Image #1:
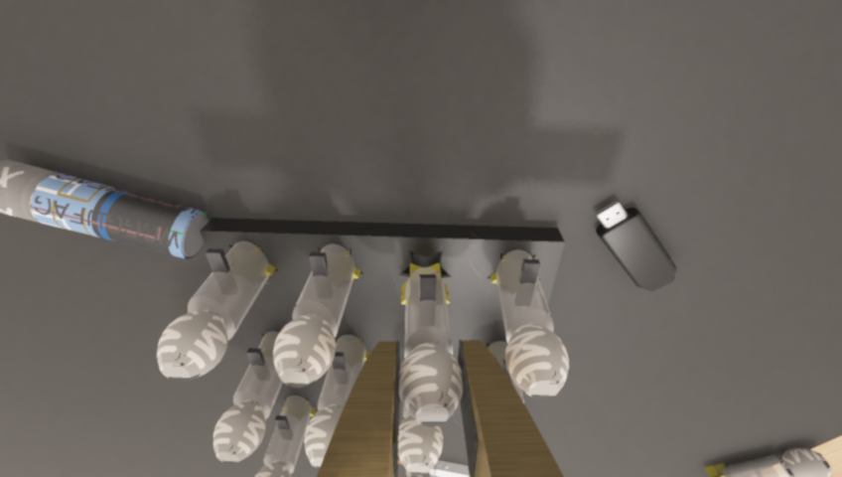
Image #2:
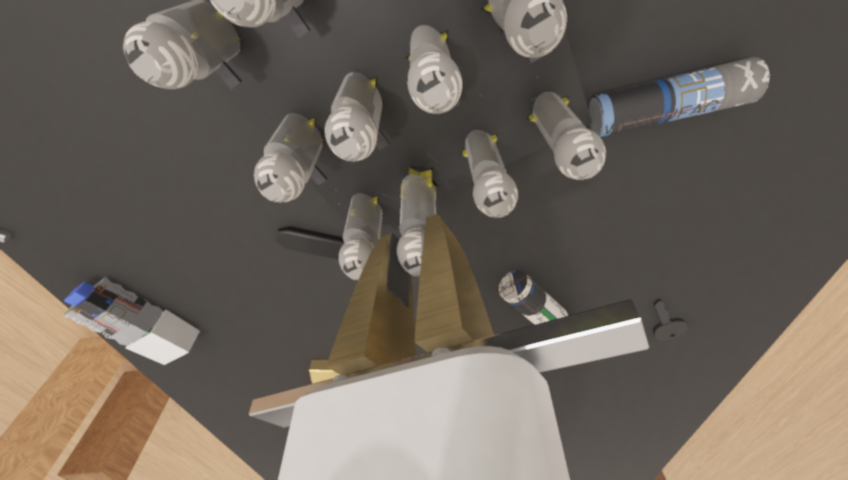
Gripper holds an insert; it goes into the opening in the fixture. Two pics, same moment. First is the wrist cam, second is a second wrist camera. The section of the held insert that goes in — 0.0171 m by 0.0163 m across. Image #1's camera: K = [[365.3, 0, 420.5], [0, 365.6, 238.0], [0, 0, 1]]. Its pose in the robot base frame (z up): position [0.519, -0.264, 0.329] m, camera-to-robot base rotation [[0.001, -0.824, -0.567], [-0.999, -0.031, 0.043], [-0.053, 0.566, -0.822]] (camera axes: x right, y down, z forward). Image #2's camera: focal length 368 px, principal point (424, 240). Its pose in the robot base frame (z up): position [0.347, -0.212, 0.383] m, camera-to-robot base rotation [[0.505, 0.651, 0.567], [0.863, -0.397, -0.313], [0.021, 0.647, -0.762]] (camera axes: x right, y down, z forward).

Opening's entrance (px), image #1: (425, 269)
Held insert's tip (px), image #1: (424, 279)
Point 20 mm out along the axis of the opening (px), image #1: (422, 307)
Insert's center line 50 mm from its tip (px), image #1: (431, 393)
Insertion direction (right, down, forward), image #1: [0.05, -0.57, 0.82]
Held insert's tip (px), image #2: (419, 180)
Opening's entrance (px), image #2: (421, 180)
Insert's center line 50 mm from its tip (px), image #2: (418, 258)
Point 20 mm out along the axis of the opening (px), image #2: (421, 203)
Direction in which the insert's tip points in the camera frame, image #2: [0.00, -0.74, 0.68]
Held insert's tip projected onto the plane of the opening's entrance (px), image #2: (418, 177)
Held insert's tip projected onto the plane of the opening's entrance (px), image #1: (424, 273)
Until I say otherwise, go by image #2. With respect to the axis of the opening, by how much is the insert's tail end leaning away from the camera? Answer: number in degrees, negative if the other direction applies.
7
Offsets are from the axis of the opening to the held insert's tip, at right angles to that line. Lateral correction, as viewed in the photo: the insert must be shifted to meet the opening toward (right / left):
Right
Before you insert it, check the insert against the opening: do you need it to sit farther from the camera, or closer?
Farther
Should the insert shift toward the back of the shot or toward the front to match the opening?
Toward the back
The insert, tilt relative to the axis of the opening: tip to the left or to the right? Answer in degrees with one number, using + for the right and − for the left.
1
